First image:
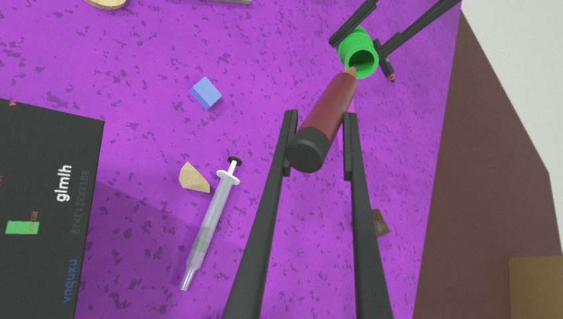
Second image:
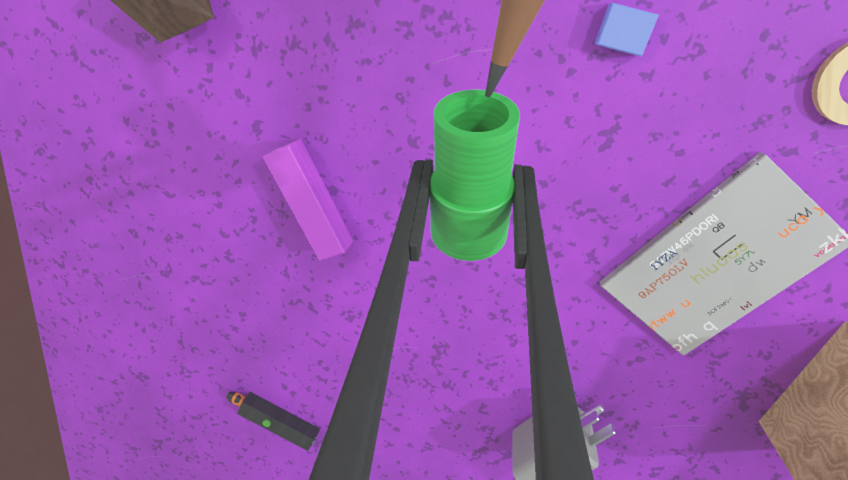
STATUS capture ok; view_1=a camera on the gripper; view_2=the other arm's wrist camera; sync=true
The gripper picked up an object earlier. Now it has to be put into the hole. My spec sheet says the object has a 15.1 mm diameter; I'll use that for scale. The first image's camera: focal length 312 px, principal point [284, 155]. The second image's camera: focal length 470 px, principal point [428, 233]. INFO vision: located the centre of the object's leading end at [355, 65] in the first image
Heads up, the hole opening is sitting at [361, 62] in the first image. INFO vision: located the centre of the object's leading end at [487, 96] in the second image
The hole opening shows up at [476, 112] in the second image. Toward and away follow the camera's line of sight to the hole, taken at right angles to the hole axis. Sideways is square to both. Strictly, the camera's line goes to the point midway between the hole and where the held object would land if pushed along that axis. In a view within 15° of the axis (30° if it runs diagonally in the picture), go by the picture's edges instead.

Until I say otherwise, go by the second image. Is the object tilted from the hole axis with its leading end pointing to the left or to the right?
left
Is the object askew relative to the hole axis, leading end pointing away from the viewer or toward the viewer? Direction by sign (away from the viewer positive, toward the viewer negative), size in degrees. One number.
-12
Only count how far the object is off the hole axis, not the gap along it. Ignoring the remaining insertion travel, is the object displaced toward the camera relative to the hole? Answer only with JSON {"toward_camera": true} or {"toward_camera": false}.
{"toward_camera": false}
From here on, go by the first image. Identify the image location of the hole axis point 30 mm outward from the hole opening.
[370, 81]
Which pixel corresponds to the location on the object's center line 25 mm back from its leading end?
[347, 79]
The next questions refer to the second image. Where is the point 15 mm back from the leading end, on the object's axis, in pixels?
[508, 36]
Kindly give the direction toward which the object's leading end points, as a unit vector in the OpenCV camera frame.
[-0.26, 0.76, 0.60]
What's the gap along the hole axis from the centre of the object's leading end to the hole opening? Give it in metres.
0.0025 m
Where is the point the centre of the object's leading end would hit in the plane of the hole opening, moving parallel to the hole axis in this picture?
[486, 104]
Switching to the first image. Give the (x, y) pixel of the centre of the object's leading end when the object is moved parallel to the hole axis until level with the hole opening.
[354, 64]
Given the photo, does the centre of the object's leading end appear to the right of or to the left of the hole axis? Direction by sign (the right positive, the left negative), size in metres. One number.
-0.0043
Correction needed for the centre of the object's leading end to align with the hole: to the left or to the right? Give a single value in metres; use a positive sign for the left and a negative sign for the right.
-0.0043
